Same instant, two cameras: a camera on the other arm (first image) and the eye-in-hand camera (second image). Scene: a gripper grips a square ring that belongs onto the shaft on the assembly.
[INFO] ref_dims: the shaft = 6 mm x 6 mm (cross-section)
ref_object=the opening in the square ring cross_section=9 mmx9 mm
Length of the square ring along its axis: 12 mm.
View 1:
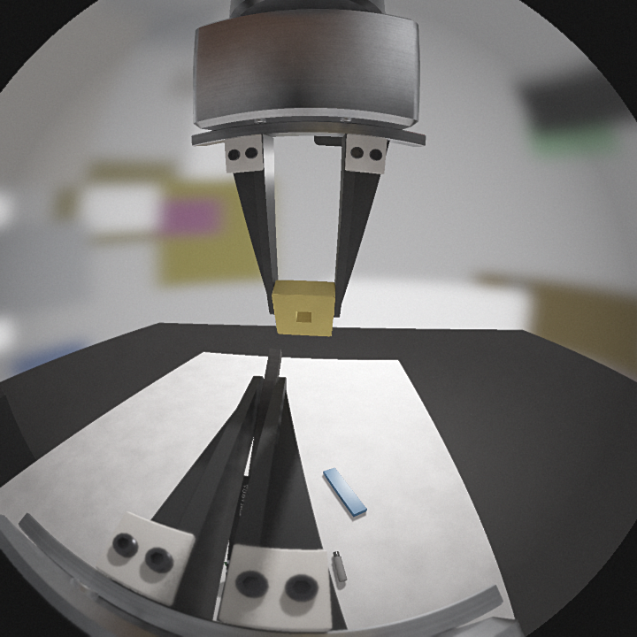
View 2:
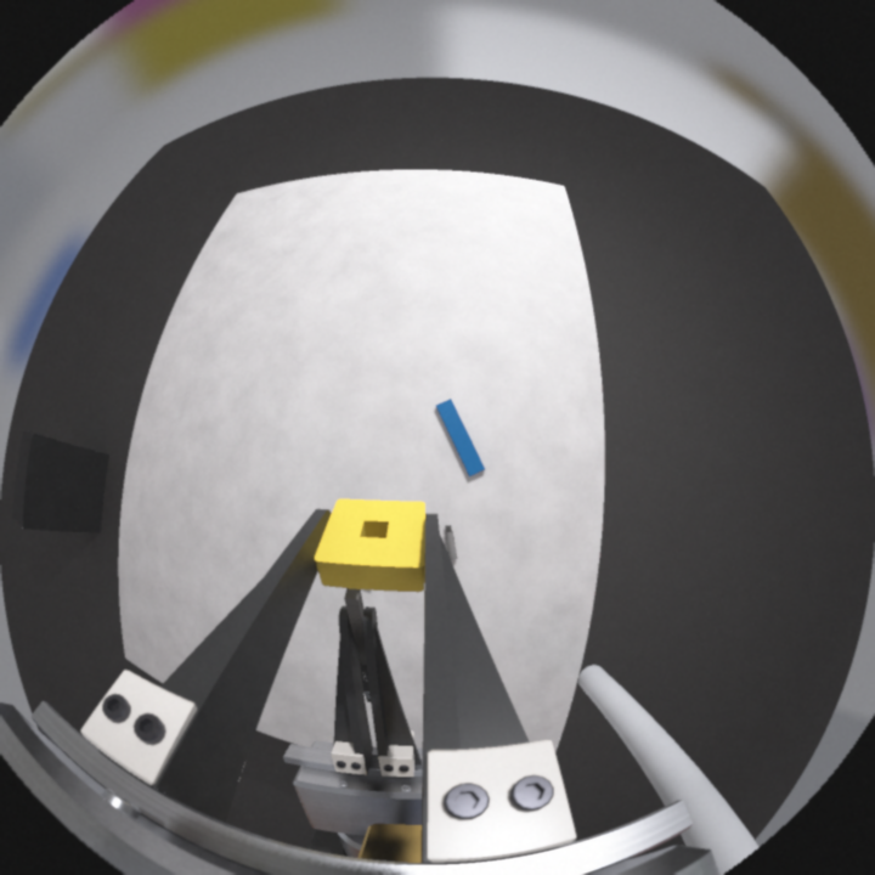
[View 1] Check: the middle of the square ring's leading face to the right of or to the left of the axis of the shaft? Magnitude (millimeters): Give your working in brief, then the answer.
Leading end at (303, 317), shaft at (276, 352)
Gap along the axis ≈ 25.2 mm
Pushed straight on, it lands at (300, 353)
Its miss has a component of 23.9 px to the right
Scale that way ≈ 1.92 px/mm
Offset = 23.9 / 1.92 = 12.4 mm
=> Right, 12.4 mm
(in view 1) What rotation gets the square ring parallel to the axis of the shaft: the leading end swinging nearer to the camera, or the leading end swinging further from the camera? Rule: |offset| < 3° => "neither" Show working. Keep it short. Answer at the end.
Leading end at (303, 317)
10 mm back along its center line: (305, 305)
If it were straight, that would be at (305, 305)
The difference has a component of 0.0 px nearer to the camera
At about 1.16 px/mm, that's 0.0 / 1.16 = 0.0 mm
Its back end leans asin(0.0 / 10) = 0° that way
=> neither
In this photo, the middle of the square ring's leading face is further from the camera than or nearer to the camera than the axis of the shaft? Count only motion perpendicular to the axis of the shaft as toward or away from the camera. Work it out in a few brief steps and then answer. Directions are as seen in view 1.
View 1: leading end at (303, 317), shaft at (276, 352)
View 2: leading end at (377, 554), shaft at (352, 593)
Let g be the gap along the axis, d the offset away from view 1's camera, and s the offset to the right in view 1
s ≈ 12.4 mm
In view 1 it looks 22.8 mm out along the axis: 0.84 g - 0.54 d + 0.03 s = 22.8
In view 2 it looks 12.5 mm out along the axis: 0.63 g + 0.76 d - 0.14 s = 12.5
Solving: g = 25.3 mm, d = -2.2 mm
=> Nearer
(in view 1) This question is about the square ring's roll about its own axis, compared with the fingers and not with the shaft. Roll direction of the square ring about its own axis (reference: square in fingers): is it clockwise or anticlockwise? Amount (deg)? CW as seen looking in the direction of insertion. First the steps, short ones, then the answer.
Across its leading end, its midline runs from (274, 315) to (333, 318)
Square in the fingers, that would run from (274, 315) to (333, 318)
So it's rolled about 0°
=> 0°
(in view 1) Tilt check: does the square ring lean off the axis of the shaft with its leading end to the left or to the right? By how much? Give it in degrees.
0°
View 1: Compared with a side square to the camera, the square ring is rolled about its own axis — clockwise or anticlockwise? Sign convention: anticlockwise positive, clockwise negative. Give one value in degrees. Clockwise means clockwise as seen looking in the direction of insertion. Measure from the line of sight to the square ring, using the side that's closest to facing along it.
-5
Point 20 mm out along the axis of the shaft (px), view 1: (281, 323)
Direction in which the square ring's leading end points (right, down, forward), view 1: [-0.06, 0.75, -0.66]
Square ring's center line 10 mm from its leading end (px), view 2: (375, 534)
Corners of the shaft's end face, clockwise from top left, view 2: (346, 587), (360, 588), (358, 599), (344, 598)
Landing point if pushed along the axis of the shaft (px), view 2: (381, 596)
